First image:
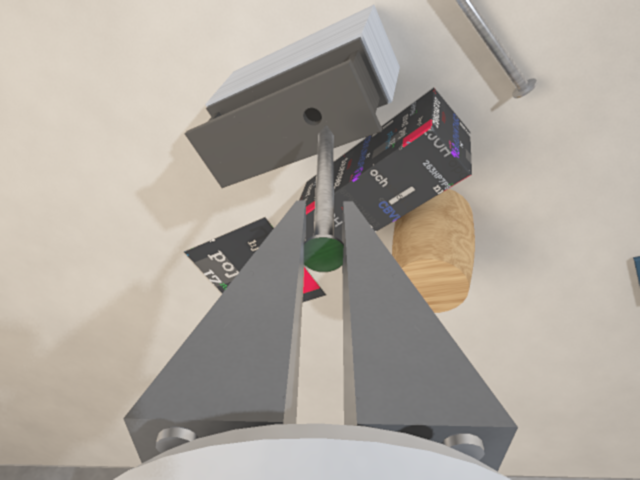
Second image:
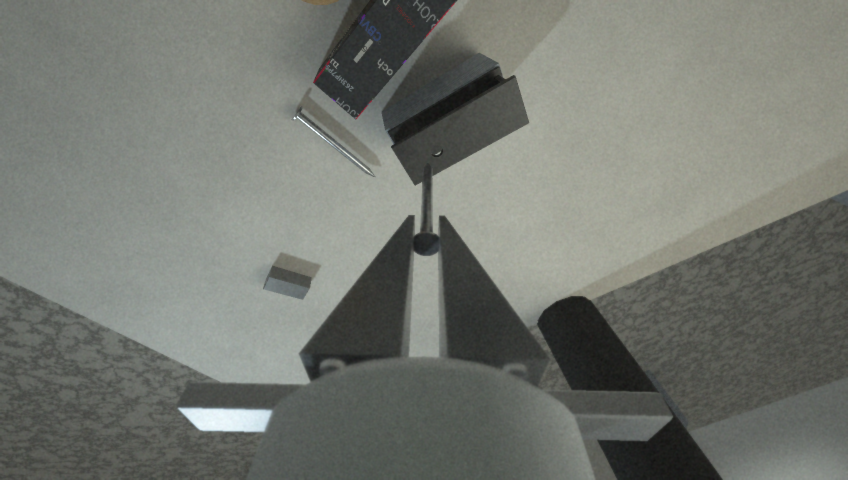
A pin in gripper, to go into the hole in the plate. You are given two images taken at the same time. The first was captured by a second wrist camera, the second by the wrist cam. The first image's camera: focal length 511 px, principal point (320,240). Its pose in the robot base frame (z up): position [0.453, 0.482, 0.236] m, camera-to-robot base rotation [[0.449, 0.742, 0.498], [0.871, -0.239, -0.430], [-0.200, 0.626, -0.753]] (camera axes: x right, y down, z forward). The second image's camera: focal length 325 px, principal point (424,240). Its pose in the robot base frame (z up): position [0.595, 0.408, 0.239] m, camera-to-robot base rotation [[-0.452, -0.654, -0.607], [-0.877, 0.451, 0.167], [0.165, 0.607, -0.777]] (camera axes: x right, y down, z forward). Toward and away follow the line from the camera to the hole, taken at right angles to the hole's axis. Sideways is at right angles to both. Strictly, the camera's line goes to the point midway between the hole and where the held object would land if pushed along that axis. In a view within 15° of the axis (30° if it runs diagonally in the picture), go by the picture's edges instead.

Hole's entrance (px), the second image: (436,151)
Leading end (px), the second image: (427,163)
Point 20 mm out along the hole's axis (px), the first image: (300,142)
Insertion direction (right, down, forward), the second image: [-0.16, -0.61, 0.78]

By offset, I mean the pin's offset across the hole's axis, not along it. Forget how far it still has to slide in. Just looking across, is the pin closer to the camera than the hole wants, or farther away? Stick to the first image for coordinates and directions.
closer

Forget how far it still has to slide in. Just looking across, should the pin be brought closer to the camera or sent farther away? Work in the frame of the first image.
farther away
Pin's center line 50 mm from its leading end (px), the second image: (426,215)
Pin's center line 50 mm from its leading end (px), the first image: (324,209)
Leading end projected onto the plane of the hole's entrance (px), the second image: (424,155)

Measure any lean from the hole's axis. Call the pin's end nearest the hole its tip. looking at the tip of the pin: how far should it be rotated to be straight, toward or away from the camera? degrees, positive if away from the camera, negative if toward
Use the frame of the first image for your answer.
-5°

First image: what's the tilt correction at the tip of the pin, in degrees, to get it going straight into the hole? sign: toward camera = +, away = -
+5°
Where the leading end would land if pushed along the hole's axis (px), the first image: (331,113)
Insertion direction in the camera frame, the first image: [0.20, -0.63, 0.75]
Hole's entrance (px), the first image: (312,116)
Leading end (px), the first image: (325,126)
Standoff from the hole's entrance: 10 mm
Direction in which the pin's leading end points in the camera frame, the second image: [0.02, -0.63, 0.78]
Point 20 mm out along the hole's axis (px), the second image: (444,166)

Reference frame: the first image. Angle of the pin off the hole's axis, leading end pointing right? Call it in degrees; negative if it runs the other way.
-9

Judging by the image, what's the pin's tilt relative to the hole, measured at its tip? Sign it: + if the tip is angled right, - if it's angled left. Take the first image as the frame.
-9°
